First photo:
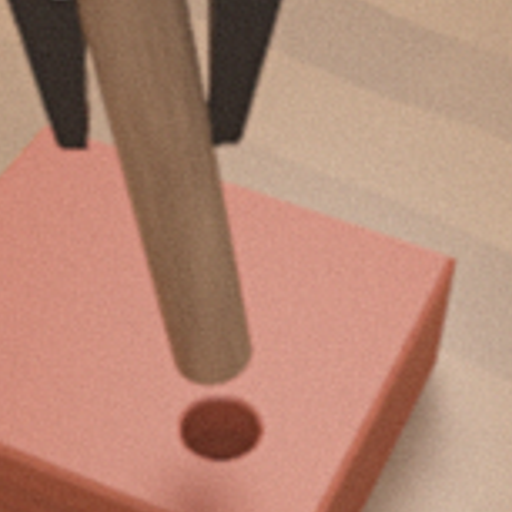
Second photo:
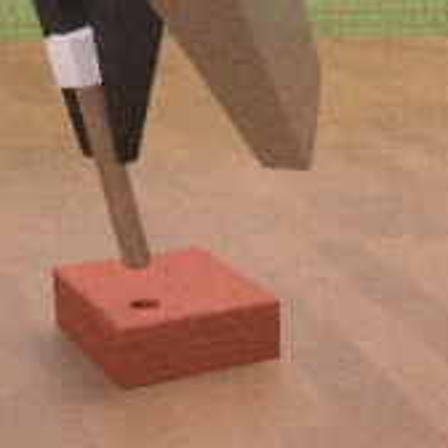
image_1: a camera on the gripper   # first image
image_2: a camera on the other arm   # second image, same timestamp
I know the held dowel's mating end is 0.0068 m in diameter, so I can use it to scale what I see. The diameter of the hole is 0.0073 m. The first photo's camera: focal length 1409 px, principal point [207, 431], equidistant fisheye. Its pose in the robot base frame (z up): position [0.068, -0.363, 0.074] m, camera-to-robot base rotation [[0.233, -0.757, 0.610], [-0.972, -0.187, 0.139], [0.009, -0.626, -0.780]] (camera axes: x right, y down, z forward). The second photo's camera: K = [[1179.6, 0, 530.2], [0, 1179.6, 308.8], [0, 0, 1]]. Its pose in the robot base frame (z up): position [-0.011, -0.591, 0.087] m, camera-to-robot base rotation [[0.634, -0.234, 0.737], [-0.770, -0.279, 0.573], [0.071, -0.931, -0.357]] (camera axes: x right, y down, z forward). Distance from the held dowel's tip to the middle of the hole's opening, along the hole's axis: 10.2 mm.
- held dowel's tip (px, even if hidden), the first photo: [213, 356]
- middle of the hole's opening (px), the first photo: [220, 427]
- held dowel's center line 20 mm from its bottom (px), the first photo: [179, 206]
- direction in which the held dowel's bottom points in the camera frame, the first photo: [0.13, 0.51, 0.85]
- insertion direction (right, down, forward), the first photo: [-0.01, 0.63, 0.78]
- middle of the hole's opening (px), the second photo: [144, 303]
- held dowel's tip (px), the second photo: [138, 265]
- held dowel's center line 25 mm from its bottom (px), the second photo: [112, 169]
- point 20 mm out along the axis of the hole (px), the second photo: [140, 227]
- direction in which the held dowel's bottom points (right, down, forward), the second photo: [0.11, 0.90, 0.41]
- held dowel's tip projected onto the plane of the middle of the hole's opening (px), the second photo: [140, 303]
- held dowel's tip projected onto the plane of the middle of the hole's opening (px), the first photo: [212, 431]

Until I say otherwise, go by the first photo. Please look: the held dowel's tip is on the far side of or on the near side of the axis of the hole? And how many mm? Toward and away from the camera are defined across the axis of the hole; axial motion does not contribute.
0.5 mm to the near side

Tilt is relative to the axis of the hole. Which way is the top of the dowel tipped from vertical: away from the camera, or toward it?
toward

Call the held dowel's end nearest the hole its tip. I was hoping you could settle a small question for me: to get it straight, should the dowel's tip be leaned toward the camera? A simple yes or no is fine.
Yes

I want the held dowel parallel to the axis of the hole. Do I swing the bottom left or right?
left

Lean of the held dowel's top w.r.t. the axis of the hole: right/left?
left

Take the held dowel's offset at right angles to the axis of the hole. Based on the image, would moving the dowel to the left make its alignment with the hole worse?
Yes

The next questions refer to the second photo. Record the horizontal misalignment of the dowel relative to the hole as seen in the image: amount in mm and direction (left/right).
0.9 mm left

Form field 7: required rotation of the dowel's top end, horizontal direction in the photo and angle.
Right, 11°

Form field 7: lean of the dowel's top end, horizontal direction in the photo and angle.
Left, 11°
